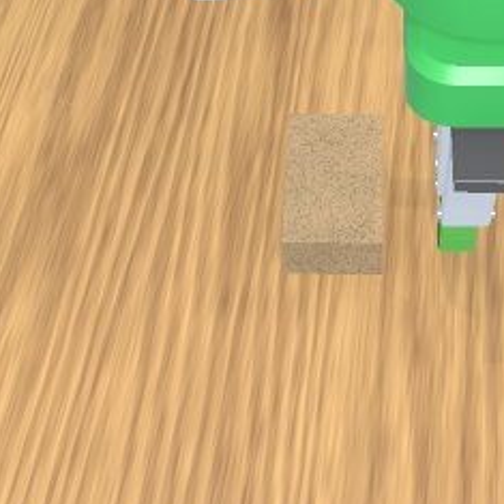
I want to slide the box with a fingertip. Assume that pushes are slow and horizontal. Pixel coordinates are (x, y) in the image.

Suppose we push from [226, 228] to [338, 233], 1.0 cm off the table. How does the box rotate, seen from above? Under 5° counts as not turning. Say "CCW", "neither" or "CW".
CCW

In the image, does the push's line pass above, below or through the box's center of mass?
Below it

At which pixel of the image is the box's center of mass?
[334, 192]

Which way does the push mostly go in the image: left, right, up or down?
right
